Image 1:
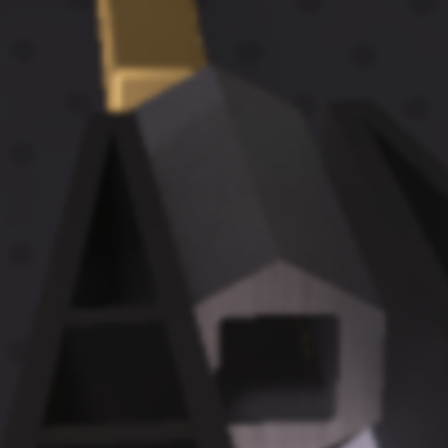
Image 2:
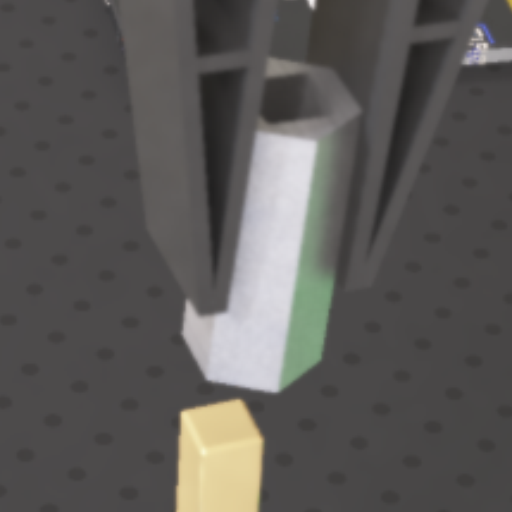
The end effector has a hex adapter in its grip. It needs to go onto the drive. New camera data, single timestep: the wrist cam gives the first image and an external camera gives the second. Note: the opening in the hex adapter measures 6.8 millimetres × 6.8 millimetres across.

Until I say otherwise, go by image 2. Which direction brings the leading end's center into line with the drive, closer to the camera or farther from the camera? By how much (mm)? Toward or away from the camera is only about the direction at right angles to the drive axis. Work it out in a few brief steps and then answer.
Image 2: leading end at (251, 349), drive at (222, 423)
Image 1: leading end at (208, 156), drive at (160, 115)
Let g be the gap along the axis, d the offset away from image 2's camera, and s the offset to the right in image 2
s ≈ 2.3 mm
In image 2 it looks 7.0 mm out along the axis: 0.74 g + 0.67 d = 7.0
In image 1 it looks 3.0 mm out along the axis: 0.38 g - 0.79 d + 0.49 s = 3.0
Solving: g = 8.1 mm, d = 1.5 mm
Answer: 1.5 mm closer
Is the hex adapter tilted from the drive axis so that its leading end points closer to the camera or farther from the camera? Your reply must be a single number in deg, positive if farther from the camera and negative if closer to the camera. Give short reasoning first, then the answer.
Leading end at (251, 349)
20 mm back along its center line: (276, 179)
If it were straight, that would be at (262, 179)
The difference has a component of 1.3 px farther from the camera
At about 6.77 px/mm, that's 1.3 / 6.77 = 0.2 mm
Its tail end leans asin(0.2 / 20) = 1° that way, so its leading end points closer to the camera
Answer: -1
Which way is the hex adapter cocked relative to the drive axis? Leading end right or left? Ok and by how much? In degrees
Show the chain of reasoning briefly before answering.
Leading end at (251, 349)
20 mm back along its center line: (276, 179)
If it were straight, that would be at (262, 179)
The difference has a component of 13.4 px right
At about 11.19 px/mm, that's 13.4 / 11.19 = 1.2 mm
Its tail end leans asin(1.2 / 20) = 3° that way, so its leading end points left
Answer: 3 degrees left
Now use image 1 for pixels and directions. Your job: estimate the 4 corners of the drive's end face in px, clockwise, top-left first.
(120, 77), (202, 78), (199, 153), (118, 152)
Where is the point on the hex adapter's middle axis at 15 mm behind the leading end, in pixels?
(241, 257)
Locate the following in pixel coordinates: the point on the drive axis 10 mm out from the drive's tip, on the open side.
(169, 174)
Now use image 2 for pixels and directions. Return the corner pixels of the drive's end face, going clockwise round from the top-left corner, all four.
(185, 410), (239, 399), (259, 436), (204, 448)
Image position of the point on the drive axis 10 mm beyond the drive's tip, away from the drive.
(227, 343)
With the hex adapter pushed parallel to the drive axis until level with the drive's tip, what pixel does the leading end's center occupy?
(246, 414)
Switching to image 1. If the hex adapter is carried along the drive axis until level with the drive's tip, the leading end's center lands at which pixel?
(199, 109)
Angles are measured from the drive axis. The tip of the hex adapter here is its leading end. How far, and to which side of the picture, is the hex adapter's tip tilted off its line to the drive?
3° to the left
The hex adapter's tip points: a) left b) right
a
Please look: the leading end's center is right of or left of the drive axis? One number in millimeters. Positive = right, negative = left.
2.7
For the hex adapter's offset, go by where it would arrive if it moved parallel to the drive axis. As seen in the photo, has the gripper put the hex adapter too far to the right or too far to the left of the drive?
It has put it too far to the right.
